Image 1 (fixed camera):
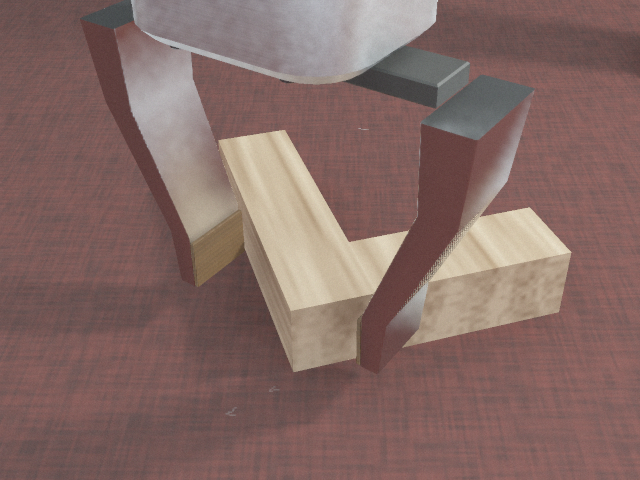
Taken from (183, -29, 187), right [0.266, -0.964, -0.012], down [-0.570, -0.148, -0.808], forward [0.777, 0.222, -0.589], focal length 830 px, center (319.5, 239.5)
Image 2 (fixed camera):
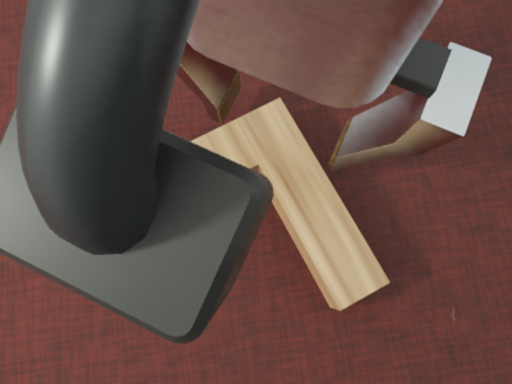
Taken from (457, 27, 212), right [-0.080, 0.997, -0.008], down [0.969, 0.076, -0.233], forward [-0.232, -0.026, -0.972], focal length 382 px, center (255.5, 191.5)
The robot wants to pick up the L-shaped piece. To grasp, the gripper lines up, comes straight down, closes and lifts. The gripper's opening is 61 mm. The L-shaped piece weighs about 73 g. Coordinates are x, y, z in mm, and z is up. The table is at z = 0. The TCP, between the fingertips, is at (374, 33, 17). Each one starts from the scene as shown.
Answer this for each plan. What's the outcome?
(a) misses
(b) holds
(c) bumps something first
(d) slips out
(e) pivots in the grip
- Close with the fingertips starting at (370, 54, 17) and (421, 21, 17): b
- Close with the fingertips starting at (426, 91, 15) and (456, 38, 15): b
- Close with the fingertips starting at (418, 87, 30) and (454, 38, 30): a
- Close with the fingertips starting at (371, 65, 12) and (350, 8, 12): d
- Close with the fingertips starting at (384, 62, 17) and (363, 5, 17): d
